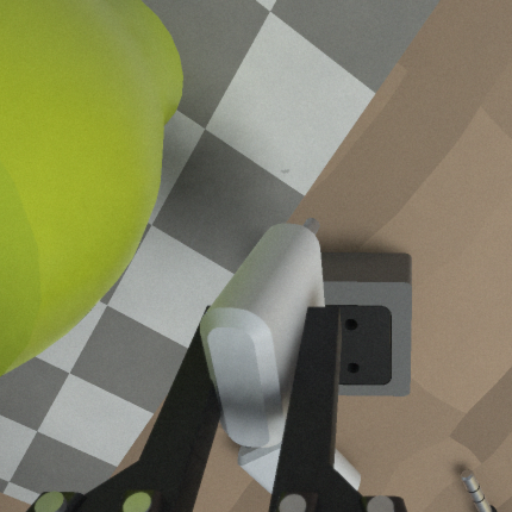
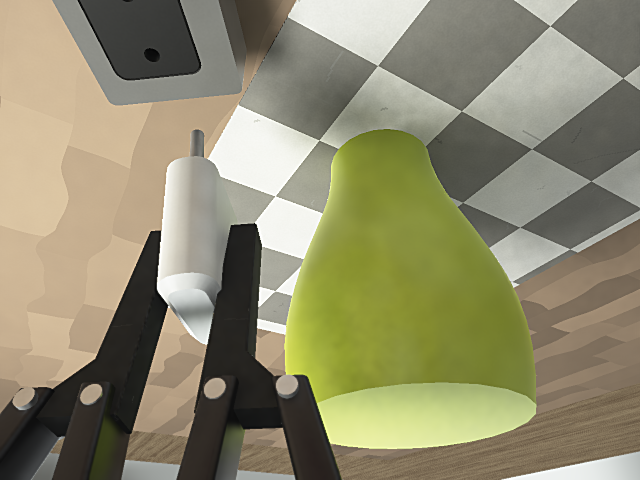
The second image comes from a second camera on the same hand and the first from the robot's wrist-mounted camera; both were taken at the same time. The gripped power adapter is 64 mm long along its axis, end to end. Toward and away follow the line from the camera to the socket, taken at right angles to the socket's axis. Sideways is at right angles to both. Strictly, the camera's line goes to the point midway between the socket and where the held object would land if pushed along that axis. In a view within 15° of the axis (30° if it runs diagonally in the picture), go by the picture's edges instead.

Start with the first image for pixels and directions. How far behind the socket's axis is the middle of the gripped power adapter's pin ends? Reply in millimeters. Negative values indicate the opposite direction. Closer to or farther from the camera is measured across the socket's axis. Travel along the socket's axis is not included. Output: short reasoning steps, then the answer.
The first image: tip at (315, 253), socket at (352, 346)
The second image: tip at (205, 154), socket at (139, 26)
Let g be the gap along the axis, d the offset away from the first image's camera, and s the offset to the right in the first image
s ≈ -17.7 mm
In the first image it looks -26.2 mm out along the axis: 0.59 g + 0.8 d + 0.06 s = -26.2
In the second image it looks 28.7 mm out along the axis: 0.57 g - 0.74 d + 0.36 s = 28.7
Solving: g = 10.6 mm, d = -39.2 mm
Final answer: -39.2

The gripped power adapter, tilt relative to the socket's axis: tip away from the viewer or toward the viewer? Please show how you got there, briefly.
Tip at (315, 253)
50 mm back along its center line: (261, 352)
If it were straight, that would be at (285, 352)
The difference has a component of 4.7 px away from the viewer
At about 3.46 px/mm, that's 4.7 / 3.46 = 1.4 mm
Its rear end leans asin(1.4 / 50) = 2° that way, so its tip points toward the viewer
Final answer: Toward

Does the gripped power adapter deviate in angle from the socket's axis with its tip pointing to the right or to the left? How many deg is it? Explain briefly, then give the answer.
Tip at (315, 253)
50 mm back along its center line: (261, 352)
If it were straight, that would be at (285, 352)
The difference has a component of 23.6 px to the left
At about 4.46 px/mm, that's 23.6 / 4.46 = 5.3 mm
Its rear end leans asin(5.3 / 50) = 6° that way, so its tip points to the right
Final answer: Right, 6 deg

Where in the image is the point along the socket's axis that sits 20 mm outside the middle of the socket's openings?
(346, 382)

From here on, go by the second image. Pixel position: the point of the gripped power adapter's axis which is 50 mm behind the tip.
(203, 276)

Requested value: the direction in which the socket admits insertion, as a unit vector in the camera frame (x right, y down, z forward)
[-0.01, -0.81, 0.58]

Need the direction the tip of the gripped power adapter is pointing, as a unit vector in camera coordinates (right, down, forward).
[-0.12, -0.80, 0.59]

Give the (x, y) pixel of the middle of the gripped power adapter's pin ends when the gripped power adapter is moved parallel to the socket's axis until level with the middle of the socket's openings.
(209, 133)

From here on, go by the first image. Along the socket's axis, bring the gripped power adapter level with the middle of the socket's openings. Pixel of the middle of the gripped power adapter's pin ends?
(319, 238)

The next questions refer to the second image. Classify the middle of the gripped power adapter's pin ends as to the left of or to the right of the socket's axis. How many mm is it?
Right, 28.3 mm

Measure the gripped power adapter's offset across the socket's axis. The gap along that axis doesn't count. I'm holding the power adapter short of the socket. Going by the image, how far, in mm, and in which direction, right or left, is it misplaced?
28.3 mm, right

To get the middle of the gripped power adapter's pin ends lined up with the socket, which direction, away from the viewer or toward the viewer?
Toward

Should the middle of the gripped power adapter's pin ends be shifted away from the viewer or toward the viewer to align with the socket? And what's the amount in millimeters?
Toward, 32.4 mm
